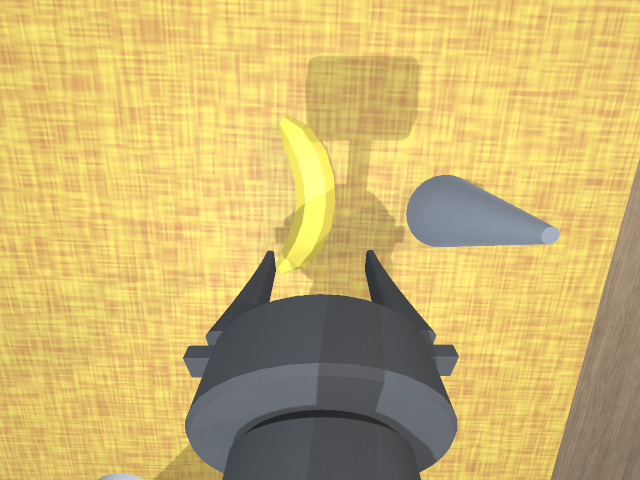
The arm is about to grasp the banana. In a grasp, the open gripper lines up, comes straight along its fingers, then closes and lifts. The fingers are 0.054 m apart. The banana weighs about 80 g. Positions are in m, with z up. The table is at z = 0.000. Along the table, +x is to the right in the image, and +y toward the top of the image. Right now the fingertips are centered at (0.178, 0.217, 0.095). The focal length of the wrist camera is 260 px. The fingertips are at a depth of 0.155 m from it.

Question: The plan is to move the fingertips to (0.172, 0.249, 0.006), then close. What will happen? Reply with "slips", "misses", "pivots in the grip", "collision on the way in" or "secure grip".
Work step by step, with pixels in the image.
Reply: Open fingertips: (283, 199) and (343, 199)
Their height above the table: 0.006 m
Way in: clear.
The fingers overlap it by 0.027 m from their tips.
Width at the pads: 0.035 m
Once gripped, the pads press on it about 5° from head-on.
Weight: about 80 g
Center of mass: (307, 201)
The pads can hold that.
Answer: secure grip

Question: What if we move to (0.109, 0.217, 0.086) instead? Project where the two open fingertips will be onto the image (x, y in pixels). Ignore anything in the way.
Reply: (168, 256) and (254, 255)

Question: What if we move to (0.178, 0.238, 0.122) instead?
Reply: (264, 235) and (376, 234)

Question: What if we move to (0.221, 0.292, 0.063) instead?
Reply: (343, 137) and (425, 137)

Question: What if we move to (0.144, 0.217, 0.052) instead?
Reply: (239, 244) and (310, 244)
